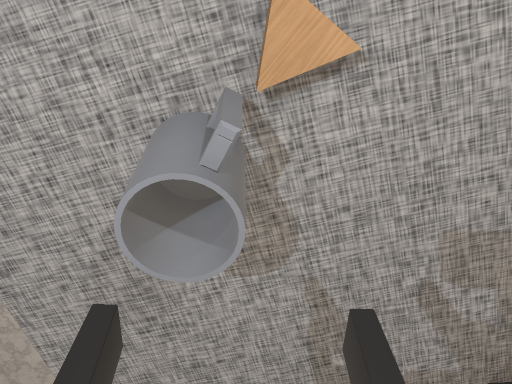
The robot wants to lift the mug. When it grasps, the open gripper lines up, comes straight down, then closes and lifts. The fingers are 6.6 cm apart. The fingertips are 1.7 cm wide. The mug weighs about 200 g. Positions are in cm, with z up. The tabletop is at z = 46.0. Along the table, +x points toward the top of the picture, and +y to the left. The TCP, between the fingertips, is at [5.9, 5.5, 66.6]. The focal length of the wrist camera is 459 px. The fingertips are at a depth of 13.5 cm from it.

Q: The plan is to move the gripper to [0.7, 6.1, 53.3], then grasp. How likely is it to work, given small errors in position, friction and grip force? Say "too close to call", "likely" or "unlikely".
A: likely

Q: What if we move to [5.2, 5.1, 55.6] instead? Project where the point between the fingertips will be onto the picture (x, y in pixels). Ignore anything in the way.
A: [246, 178]

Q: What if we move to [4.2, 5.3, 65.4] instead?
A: [240, 340]

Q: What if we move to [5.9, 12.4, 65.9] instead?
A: [8, 315]

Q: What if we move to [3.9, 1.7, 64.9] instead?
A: [344, 333]

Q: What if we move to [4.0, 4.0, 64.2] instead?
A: [276, 314]

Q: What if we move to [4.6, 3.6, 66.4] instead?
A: [295, 352]
